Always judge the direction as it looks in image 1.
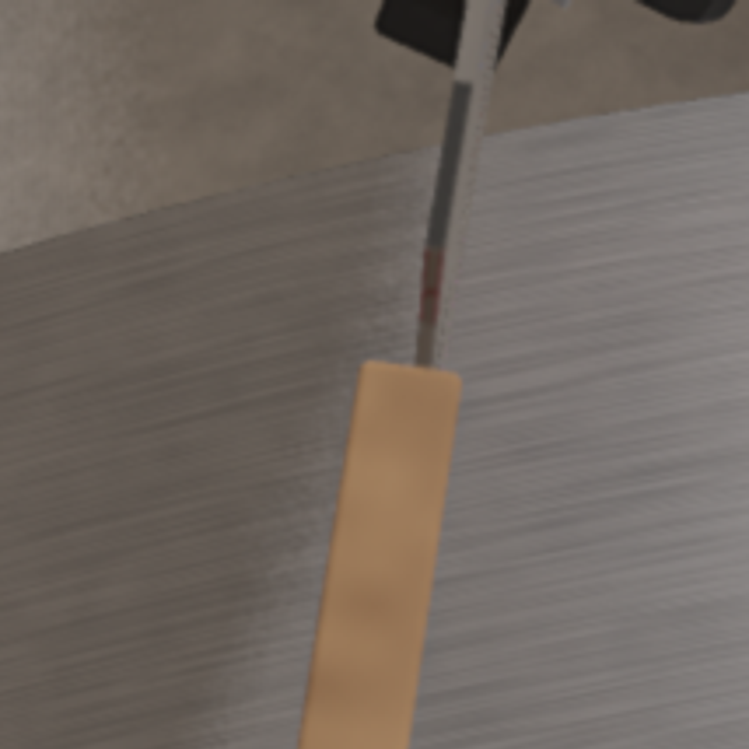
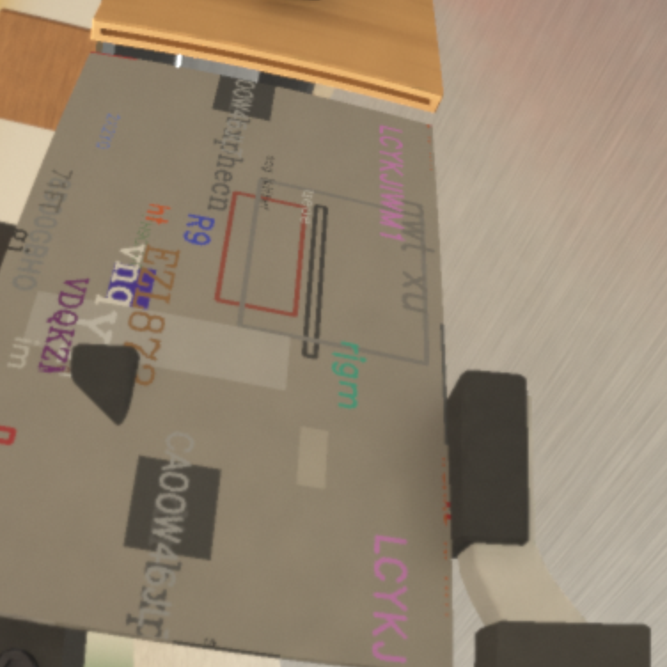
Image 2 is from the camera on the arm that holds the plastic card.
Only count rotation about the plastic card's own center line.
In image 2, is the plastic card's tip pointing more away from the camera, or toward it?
Away
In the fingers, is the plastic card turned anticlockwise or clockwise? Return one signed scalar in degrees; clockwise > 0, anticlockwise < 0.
-11
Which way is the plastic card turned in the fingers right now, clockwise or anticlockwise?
Anticlockwise
